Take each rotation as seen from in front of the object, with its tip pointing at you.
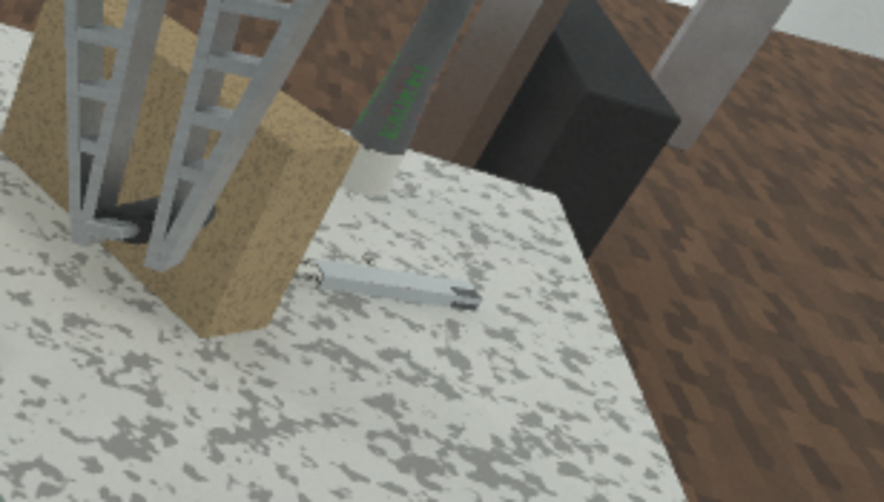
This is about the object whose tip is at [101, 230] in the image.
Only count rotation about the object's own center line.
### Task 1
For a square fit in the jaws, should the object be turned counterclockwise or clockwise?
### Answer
clockwise
